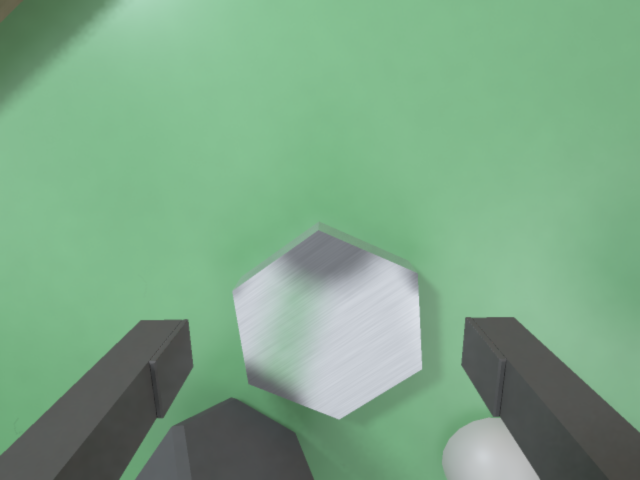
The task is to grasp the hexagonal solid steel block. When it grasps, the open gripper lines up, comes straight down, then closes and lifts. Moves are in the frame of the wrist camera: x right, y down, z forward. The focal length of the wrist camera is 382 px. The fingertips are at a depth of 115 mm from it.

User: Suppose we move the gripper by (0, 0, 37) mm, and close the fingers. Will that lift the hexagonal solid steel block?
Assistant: Yes.

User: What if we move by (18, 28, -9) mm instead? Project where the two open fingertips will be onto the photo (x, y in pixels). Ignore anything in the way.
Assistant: (245, 453) and (540, 452)

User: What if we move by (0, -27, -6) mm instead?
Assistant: (184, 254) and (470, 251)

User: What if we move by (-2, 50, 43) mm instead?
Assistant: (222, 433) and (419, 433)
